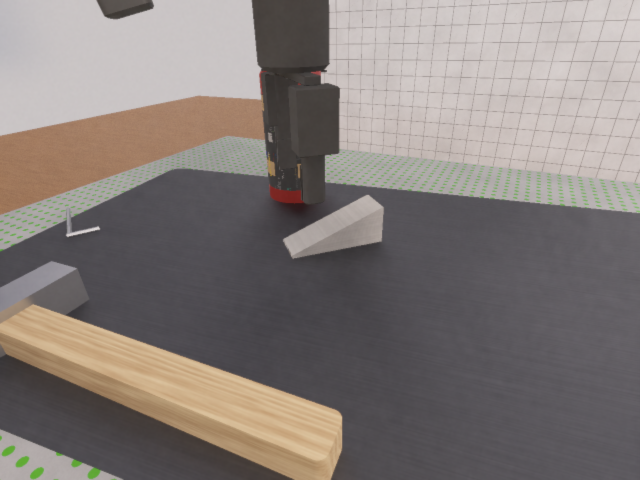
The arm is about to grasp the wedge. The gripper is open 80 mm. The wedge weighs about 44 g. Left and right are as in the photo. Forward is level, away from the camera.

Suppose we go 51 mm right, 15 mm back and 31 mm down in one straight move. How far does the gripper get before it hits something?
All the way
